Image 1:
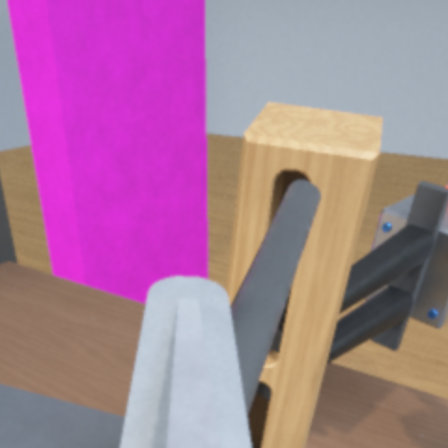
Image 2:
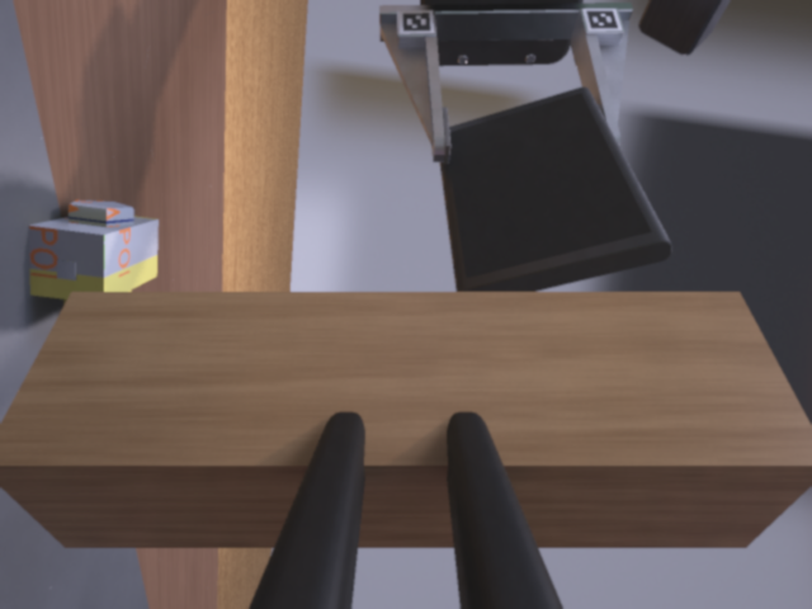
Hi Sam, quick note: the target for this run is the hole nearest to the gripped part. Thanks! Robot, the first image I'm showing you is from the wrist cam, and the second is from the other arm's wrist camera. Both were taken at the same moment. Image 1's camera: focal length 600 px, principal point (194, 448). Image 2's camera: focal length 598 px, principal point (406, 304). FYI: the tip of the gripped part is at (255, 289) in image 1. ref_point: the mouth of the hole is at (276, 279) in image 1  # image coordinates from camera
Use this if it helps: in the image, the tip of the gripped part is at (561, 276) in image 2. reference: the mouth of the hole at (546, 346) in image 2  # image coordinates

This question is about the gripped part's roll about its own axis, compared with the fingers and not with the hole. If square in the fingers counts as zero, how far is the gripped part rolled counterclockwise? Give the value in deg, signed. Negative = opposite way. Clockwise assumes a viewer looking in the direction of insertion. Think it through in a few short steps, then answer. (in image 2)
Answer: Across its tip, its midline runs from (458, 301) to (671, 249)
Square in the fingers, that would run from (455, 278) to (666, 274)
So it's rolled about 18° clockwise
Answer: -18

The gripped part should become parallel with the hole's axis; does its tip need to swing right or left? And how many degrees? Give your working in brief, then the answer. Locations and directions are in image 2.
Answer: Tip at (561, 276)
50 mm back along its center line: (532, 184)
If it were straight, that would be at (537, 182)
The difference has a component of 5.0 px left
At about 2.78 px/mm, that's 5.0 / 2.78 = 1.8 mm
Its rear end leans asin(1.8 / 50) = 2° that way, so its tip points right
Answer: Left, 2°

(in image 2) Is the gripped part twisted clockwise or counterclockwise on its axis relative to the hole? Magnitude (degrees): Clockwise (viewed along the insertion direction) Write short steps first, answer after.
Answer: Across its tip, its midline runs from (458, 301) to (671, 249)
Matched to the hole, that would run from (455, 278) to (666, 274)
So it's rolled about 18° clockwise
Answer: Clockwise, 18°

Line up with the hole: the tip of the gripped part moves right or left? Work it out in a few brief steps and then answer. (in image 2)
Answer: Tip at (561, 276), hole at (546, 346)
Gap along the axis ≈ 31.1 mm
Pushed straight in, it lands at (581, 354)
Its miss has a component of 32.1 px right
Scale that way ≈ 3.73 px/mm
Offset = 32.1 / 3.73 = 8.6 mm
Answer: Left

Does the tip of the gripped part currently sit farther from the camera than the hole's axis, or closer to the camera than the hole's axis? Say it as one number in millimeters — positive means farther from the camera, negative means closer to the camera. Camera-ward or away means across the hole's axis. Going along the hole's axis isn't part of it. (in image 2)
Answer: 6.2

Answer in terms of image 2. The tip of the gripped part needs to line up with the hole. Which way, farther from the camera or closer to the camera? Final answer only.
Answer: Closer

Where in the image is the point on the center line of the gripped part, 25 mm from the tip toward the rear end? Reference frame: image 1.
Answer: (236, 334)

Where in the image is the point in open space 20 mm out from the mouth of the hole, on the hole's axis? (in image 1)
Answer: (266, 306)

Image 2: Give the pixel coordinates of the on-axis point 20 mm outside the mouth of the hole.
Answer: (536, 294)

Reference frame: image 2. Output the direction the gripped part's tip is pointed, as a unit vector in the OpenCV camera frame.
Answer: [0.03, 0.71, -0.70]

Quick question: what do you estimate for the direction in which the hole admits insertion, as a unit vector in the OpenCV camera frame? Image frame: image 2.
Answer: [0.00, 0.73, -0.69]

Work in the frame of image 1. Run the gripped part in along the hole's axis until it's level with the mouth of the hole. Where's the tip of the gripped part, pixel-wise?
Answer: (271, 248)
